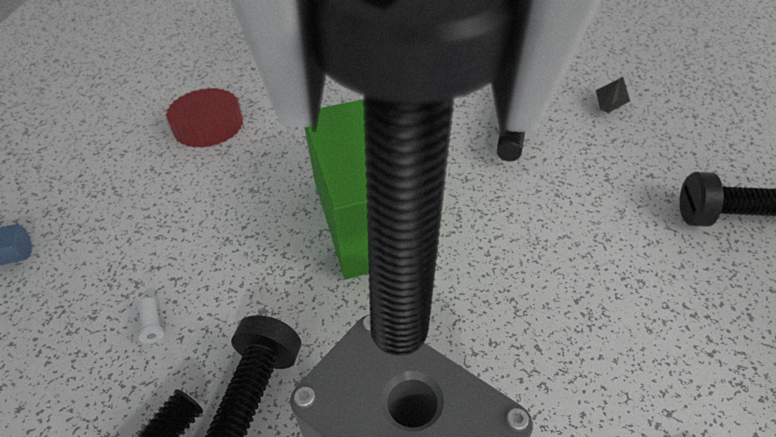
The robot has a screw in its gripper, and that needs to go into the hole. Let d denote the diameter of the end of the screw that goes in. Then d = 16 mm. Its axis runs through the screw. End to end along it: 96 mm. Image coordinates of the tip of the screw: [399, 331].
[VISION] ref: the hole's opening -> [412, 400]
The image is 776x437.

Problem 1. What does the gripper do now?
Swing the screw's upper end 3 degrees to the left, pivoting on its bottom. Shift the screw 3.3 mm to the right and 2.2 mm nearer to the camera. Then slide it straight in.
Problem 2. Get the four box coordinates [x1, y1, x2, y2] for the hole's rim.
[387, 376, 437, 425]
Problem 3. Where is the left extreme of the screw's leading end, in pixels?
[372, 331]
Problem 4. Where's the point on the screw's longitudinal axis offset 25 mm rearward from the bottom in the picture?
[401, 276]
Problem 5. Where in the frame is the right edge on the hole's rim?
[437, 399]
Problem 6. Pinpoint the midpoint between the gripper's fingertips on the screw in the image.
[408, 105]
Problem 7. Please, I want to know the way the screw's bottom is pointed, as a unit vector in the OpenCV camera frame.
[-0.02, 0.68, 0.74]
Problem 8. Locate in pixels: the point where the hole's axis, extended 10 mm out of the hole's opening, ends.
[412, 385]
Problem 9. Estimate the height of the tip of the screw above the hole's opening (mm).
37.9 mm
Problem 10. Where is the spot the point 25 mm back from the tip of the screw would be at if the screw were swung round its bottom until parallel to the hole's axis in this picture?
[396, 275]
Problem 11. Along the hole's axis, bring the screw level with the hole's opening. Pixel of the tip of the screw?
[402, 393]
